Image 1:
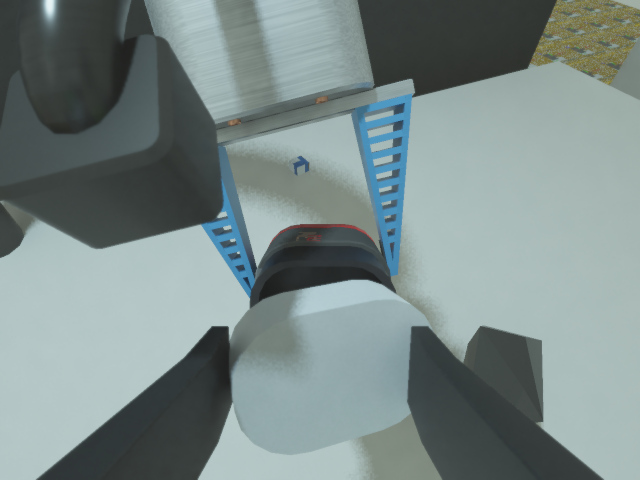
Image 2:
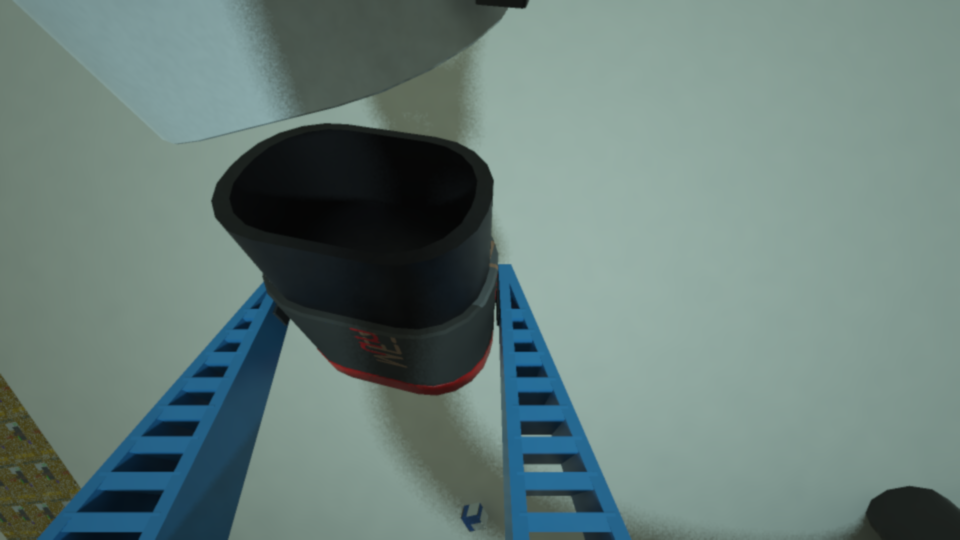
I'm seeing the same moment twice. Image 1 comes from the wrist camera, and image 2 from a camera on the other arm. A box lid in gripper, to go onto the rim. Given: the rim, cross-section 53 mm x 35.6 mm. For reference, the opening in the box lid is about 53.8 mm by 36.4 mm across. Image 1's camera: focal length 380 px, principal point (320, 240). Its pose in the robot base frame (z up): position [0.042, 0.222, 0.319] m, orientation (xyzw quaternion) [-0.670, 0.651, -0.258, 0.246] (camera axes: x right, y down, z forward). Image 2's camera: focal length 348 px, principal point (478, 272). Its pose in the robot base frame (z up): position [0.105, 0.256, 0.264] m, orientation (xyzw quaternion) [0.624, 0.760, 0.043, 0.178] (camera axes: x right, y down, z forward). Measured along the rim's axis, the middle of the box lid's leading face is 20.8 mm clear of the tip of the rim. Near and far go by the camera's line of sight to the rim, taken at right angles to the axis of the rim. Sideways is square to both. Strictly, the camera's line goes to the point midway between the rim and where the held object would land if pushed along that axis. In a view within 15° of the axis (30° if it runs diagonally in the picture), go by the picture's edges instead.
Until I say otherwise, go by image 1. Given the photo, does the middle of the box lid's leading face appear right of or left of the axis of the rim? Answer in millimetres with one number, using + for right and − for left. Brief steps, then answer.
Leading end at (322, 346), rim at (323, 308)
Gap along the axis ≈ 20.8 mm
Pushed straight on, it lands at (321, 318)
Its miss has a component of 1.7 px left
Scale that way ≈ 2.78 px/mm
Offset = 1.7 / 2.78 = 0.6 mm
Answer: -0.6
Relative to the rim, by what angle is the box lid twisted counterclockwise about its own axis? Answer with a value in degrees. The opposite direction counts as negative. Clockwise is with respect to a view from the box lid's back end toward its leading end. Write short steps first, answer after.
Across its leading end, its midline runs from (228, 367) to (404, 327)
Matched to the rim, that would run from (227, 360) to (404, 334)
So it's rolled about 5° counterclockwise
Answer: 5
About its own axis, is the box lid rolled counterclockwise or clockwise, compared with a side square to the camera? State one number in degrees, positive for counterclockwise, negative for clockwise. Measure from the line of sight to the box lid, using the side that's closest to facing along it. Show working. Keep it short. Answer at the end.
Across its leading end, its midline runs from (228, 367) to (404, 327)
Square to the camera, that would run from (243, 401) to (395, 294)
So it's rolled about 25° clockwise
Answer: -25
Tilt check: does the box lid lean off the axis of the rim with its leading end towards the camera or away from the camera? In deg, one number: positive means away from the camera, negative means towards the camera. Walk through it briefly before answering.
Leading end at (322, 346)
10 mm back along its center line: (332, 362)
If it were straight, that would be at (322, 363)
The difference has a component of 0.3 px towards the camera
At about 3.23 px/mm, that's 0.3 / 3.23 = 0.1 mm
Its back end leans asin(0.1 / 10) = 1° that way, so its leading end points away from the camera
Answer: 1
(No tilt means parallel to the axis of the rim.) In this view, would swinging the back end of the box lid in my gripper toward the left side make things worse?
No
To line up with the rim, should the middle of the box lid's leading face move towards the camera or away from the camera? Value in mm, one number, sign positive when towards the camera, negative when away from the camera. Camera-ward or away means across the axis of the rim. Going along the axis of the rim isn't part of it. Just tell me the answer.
3.7
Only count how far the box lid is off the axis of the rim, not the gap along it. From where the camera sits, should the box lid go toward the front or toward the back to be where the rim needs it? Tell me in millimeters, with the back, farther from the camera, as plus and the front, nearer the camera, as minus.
-3.7 mm
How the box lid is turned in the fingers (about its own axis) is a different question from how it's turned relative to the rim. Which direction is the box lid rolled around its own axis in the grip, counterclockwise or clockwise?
counterclockwise
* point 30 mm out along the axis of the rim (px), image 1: (324, 349)
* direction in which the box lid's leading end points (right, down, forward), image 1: [-0.29, -0.19, 0.94]
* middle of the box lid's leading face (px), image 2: (330, 55)
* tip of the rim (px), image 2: (355, 181)
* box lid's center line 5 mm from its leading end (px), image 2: (308, 16)
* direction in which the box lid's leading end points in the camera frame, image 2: [0.28, 0.61, 0.74]
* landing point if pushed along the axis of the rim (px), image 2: (366, 170)
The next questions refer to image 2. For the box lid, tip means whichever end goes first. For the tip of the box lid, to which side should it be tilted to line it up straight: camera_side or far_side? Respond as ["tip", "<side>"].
["tip", "far_side"]
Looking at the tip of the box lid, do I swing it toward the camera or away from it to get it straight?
Away
